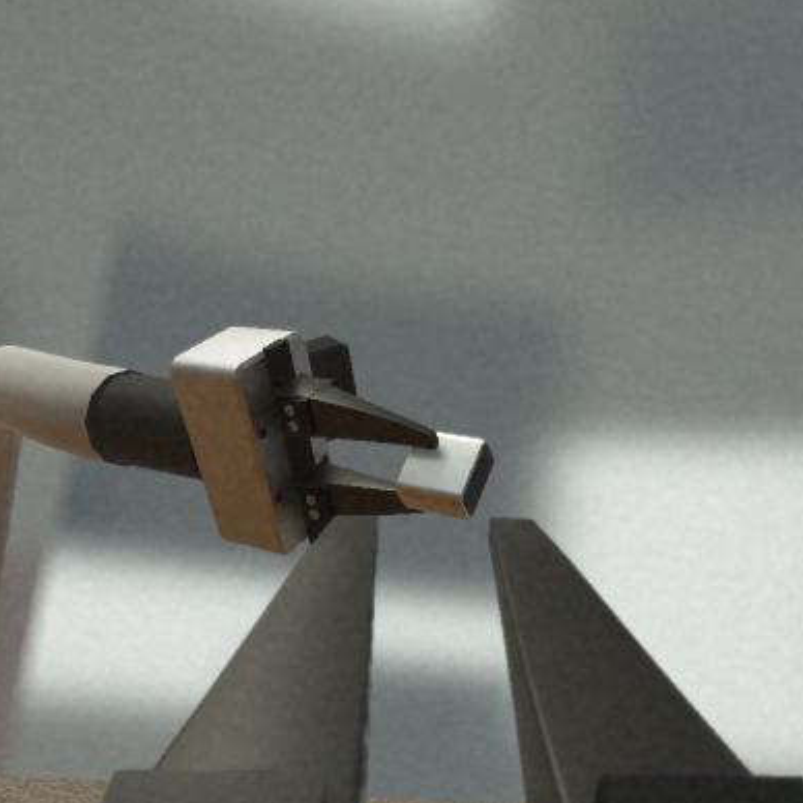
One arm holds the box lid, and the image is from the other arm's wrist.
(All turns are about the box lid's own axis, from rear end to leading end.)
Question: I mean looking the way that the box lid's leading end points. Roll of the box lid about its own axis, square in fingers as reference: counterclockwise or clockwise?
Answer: Clockwise
